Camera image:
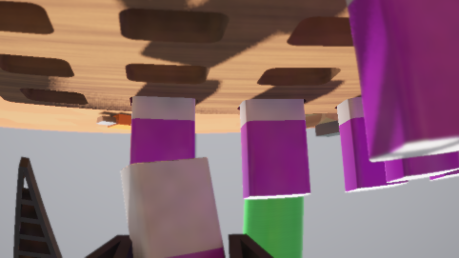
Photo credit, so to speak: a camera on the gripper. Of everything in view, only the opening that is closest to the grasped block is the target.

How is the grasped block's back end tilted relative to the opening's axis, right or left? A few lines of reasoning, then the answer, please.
Tip at (163, 164)
20 mm back along its center line: (175, 240)
If it were straight, that would be at (163, 240)
The difference has a component of 12.6 px right
At about 4.04 px/mm, that's 12.6 / 4.04 = 3.1 mm
Its back end leans asin(3.1 / 20) = 9° that way, so its tip points left
Answer: right
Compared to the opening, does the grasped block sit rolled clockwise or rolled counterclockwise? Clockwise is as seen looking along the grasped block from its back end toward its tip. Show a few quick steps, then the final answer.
Across its tip, its midline runs from (124, 167) to (200, 161)
Matched to the opening, that would run from (123, 168) to (203, 159)
So it's rolled about 17° clockwise
Answer: clockwise
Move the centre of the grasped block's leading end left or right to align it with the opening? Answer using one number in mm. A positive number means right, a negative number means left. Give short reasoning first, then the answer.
Tip at (163, 164), opening at (166, 74)
Gap along the axis ≈ 24.7 mm
Pushed straight in, it lands at (165, 75)
Its miss has a component of 1.6 px left
Scale that way ≈ 3.66 px/mm
Offset = 1.6 / 3.66 = 0.4 mm
Answer: 0.4
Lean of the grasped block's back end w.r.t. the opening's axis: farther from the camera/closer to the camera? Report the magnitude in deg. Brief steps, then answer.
If it were straight, the grasped block would be seen about 83° from end-on
It's seen about 83° from end-on
Its back end leans 83 - 83 = 0°
Answer: 0 deg
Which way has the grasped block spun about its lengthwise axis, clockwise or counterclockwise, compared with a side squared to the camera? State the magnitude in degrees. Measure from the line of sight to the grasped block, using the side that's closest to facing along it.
clockwise, 20 deg
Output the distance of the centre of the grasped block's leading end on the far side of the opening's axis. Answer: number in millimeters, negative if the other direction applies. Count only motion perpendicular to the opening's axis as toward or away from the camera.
0.7
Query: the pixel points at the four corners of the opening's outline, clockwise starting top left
(124, 62), (211, 66), (204, 84), (127, 81)
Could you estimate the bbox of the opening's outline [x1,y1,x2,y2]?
[124, 62, 211, 84]
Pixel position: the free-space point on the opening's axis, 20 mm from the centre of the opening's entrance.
(165, 146)
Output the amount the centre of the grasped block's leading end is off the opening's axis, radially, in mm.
0.8 mm
